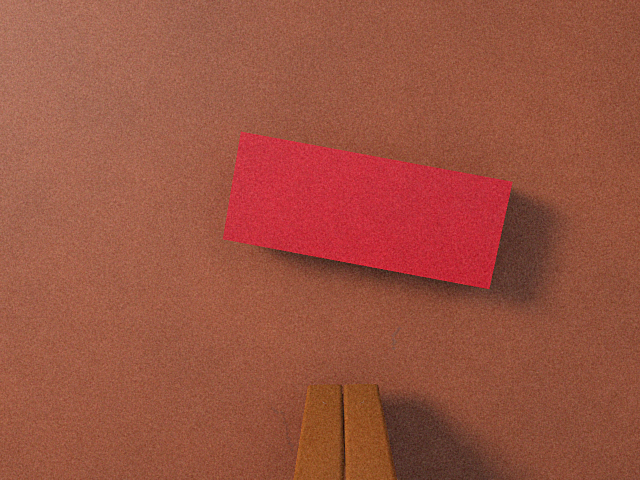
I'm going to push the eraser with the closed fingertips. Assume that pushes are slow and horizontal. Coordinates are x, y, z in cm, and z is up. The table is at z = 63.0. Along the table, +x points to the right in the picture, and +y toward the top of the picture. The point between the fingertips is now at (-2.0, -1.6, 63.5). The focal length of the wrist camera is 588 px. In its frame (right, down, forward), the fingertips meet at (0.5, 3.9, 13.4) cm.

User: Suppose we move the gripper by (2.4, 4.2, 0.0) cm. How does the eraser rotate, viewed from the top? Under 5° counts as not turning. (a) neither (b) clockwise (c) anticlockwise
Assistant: c

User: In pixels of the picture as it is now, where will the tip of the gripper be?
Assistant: (453, 230)

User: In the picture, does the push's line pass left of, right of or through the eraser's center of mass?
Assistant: Right of it
